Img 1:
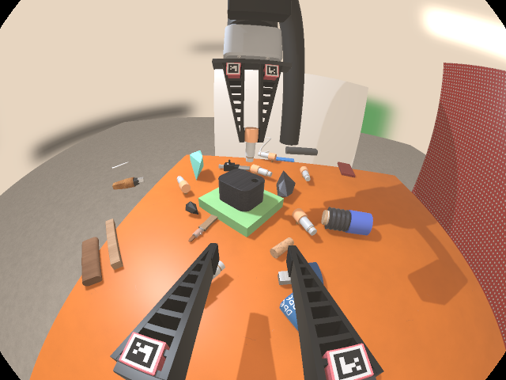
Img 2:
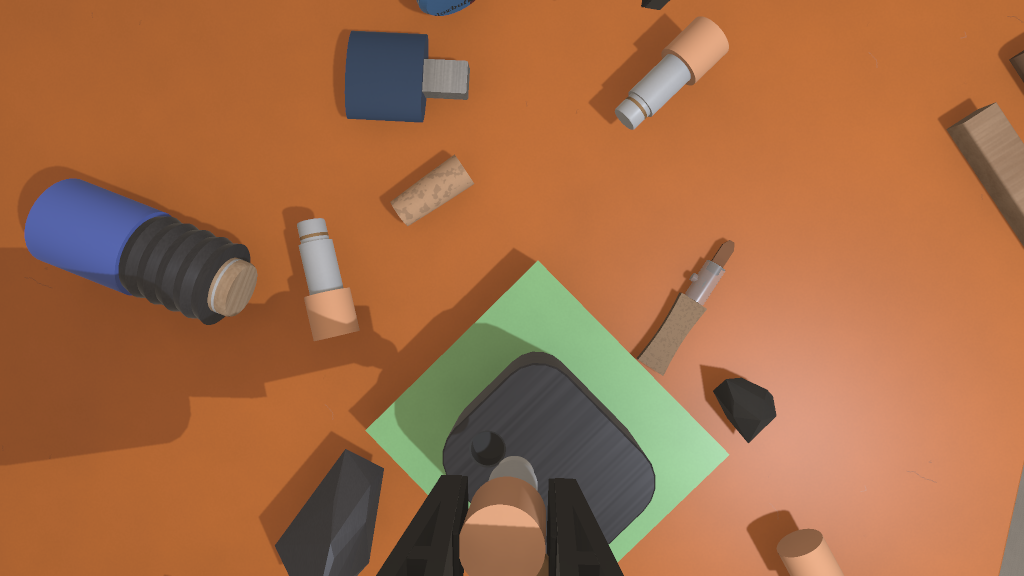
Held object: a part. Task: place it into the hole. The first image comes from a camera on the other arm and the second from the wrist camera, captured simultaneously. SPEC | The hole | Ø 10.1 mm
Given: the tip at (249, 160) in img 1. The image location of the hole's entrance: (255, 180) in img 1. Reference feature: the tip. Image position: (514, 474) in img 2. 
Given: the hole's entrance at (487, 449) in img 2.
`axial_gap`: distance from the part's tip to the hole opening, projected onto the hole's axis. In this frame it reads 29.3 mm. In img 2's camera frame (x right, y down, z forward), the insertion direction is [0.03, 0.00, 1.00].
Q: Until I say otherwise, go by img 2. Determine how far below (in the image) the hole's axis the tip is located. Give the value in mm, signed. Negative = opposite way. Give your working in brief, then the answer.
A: Tip at (514, 474), hole at (487, 449)
Gap along the axis ≈ 29.3 mm
Pushed straight in, it lands at (517, 445)
Its miss has a component of 4.3 px up in the image
Scale that way ≈ 3.32 px/mm
Offset = 4.3 / 3.32 = 1.3 mm
So: -1.3
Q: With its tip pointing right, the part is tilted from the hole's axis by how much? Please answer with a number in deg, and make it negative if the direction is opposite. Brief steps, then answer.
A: Tip at (514, 474)
30 mm back along its center line: (506, 521)
If it were straight, that would be at (511, 518)
The difference has a component of 5.1 px left
At about 4.85 px/mm, that's 5.1 / 4.85 = 1.1 mm
Its back end leans asin(1.1 / 30) = 2° that way, so its tip points right
So: 2
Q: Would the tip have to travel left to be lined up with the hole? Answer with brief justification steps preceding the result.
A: Tip at (514, 474), hole at (487, 449)
Gap along the axis ≈ 29.3 mm
Pushed straight in, it lands at (517, 445)
Its miss has a component of 29.9 px right
Scale that way ≈ 3.32 px/mm
Offset = 29.9 / 3.32 = 9.0 mm
So: yes
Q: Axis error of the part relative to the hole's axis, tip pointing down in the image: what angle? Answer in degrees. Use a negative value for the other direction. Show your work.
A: Tip at (514, 474)
30 mm back along its center line: (506, 521)
If it were straight, that would be at (511, 518)
The difference has a component of 3.2 px down in the image
At about 4.85 px/mm, that's 3.2 / 4.85 = 0.7 mm
Its back end leans asin(0.7 / 30) = 1° that way, so its tip points up in the image
So: -1
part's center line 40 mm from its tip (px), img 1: (251, 130)
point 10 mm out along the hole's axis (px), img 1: (255, 173)
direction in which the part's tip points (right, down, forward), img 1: [-0.08, 0.86, 0.50]
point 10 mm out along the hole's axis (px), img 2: (485, 458)
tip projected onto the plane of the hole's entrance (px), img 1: (248, 180)
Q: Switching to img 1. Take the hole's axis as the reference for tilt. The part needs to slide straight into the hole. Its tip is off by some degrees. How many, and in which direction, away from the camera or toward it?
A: 2 degrees, toward the camera.
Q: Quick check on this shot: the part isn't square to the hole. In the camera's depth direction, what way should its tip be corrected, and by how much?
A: Away from the camera, 2°
